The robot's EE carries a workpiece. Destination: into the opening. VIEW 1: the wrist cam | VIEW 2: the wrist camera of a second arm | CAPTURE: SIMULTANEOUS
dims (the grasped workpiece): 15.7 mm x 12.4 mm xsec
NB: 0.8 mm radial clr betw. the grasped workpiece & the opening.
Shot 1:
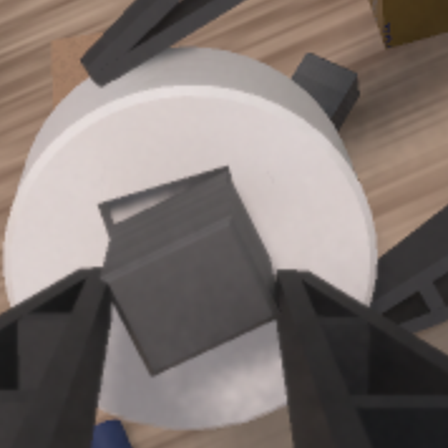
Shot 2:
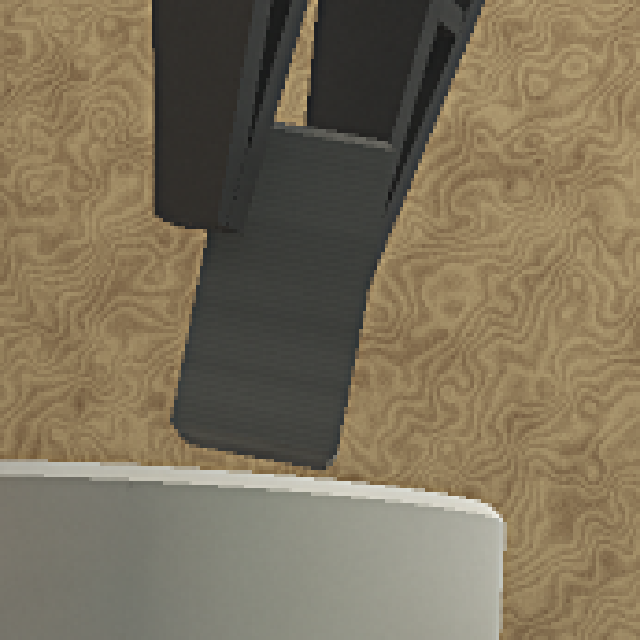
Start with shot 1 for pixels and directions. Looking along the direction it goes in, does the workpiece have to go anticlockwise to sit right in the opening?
No
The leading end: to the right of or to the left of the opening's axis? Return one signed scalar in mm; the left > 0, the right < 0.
-1.6
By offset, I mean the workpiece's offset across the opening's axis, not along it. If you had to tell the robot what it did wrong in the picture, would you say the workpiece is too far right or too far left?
I'd say it's too far right.
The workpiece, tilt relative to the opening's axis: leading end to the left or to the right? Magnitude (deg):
Right, 1°
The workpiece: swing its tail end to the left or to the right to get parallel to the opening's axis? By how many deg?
Right, 1°
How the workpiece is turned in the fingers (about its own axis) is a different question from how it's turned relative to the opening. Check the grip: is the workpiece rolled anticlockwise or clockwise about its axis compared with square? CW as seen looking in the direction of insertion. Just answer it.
Anticlockwise
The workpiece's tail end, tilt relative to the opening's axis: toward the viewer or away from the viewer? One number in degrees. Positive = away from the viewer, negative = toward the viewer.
-8
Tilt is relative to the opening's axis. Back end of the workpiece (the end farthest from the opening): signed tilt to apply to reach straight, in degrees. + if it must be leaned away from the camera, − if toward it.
8°
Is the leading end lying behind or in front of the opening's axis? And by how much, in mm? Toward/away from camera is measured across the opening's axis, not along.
In front, 0.4 mm
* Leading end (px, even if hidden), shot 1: (192, 239)
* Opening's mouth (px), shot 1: (178, 233)
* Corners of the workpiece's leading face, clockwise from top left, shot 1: (121, 225), (224, 176), (262, 253), (160, 301)
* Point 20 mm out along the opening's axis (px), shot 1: (180, 302)
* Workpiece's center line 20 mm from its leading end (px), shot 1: (191, 287)
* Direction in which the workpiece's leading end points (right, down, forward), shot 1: [0.01, -0.15, 0.99]
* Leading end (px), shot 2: (254, 453)
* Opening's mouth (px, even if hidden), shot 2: (255, 495)
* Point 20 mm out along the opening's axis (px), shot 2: (271, 240)
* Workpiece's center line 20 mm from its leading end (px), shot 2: (303, 199)
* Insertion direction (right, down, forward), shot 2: [-0.06, 0.99, -0.11]
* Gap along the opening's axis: 3.1 mm
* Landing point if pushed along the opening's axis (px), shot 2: (251, 493)
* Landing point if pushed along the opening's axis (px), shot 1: (191, 230)
